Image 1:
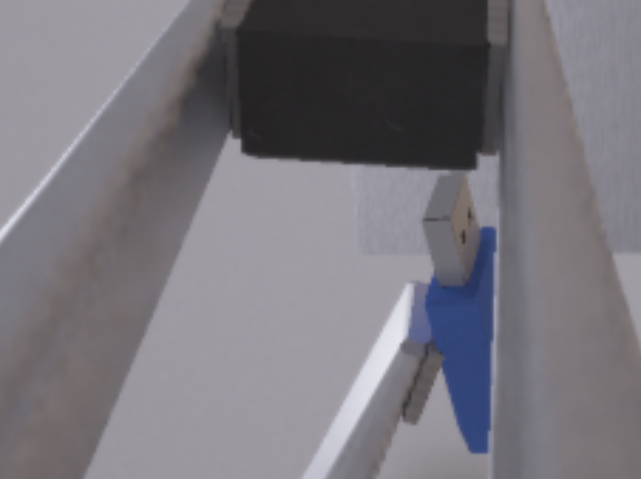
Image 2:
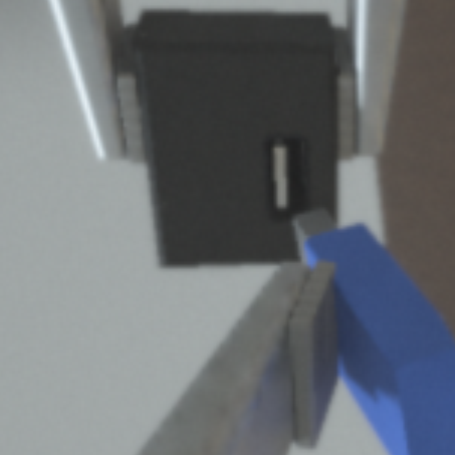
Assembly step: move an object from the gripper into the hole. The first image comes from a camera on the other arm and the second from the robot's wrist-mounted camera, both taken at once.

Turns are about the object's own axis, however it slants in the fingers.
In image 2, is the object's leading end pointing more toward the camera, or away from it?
Away
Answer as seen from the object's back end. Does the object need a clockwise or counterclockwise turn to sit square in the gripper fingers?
Clockwise
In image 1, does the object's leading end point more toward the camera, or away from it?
Toward
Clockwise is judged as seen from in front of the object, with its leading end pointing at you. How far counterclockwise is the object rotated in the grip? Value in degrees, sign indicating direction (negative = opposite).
-8
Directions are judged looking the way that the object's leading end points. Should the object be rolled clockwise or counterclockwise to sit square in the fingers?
Clockwise
